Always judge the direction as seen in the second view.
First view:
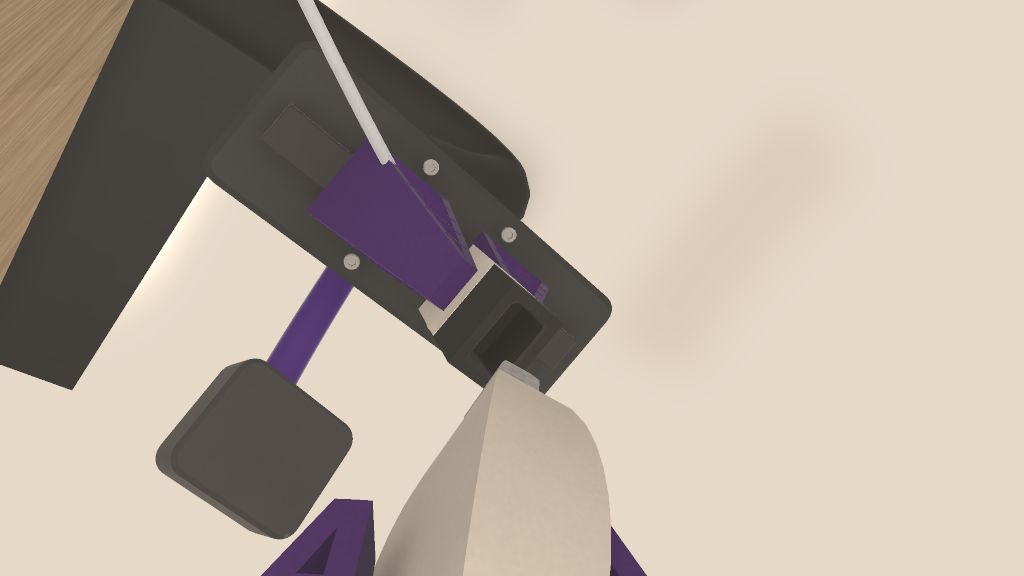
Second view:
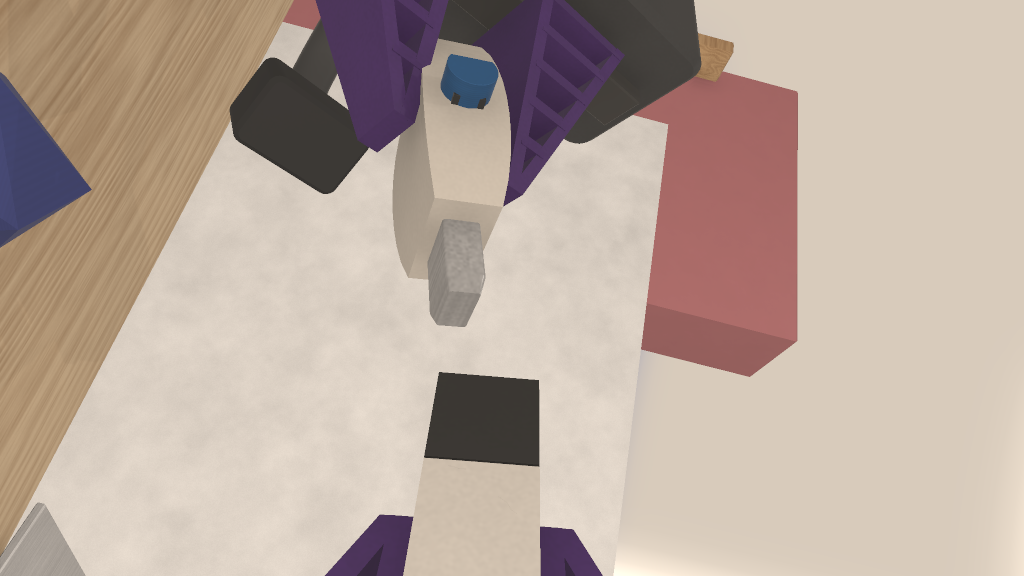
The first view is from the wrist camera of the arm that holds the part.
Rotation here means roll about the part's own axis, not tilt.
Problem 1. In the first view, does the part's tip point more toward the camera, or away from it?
Away
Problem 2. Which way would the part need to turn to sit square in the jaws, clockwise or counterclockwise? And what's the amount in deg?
26.4° clockwise
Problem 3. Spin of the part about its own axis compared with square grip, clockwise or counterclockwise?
Counterclockwise
